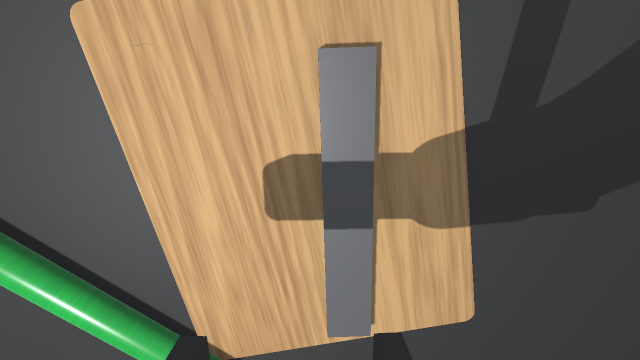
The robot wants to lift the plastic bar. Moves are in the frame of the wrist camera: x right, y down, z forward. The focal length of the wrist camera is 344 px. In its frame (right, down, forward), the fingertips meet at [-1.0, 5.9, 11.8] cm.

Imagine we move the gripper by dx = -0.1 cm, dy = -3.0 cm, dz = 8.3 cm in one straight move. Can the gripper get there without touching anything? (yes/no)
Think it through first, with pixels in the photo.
Path of the gripper's tip: [291, 350] to [301, 229]
Height above the table: 11.4 cm to 2.6 cm
Nothing is in the way.
Answer: yes

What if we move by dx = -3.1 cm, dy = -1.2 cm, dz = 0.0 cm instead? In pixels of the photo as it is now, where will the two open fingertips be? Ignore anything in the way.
[120, 316] and [283, 314]

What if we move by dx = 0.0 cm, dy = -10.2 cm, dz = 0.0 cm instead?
[209, 55] and [372, 53]
